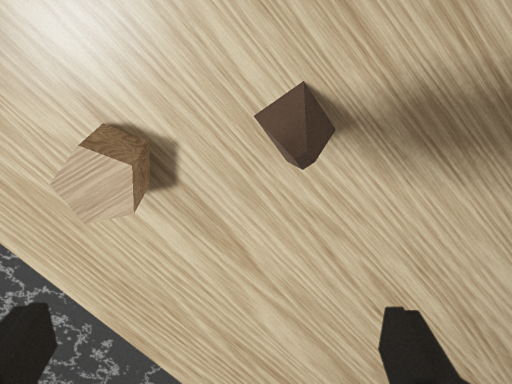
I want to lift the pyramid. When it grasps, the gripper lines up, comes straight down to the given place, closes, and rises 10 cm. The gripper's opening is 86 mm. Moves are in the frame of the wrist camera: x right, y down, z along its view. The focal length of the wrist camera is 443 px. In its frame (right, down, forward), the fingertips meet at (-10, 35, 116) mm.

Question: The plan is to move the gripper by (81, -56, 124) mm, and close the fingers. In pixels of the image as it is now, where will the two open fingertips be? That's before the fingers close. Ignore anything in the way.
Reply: (306, 153) and (465, 155)

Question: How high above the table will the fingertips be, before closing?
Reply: 54 mm

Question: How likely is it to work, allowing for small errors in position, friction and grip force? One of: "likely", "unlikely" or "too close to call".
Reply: unlikely

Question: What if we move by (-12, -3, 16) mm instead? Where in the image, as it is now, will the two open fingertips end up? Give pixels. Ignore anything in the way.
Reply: (38, 297) and (326, 300)

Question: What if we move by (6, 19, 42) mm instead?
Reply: (124, 342) and (364, 344)

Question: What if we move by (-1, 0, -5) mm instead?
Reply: (42, 331) and (382, 334)

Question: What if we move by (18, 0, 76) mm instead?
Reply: (174, 272) and (371, 274)
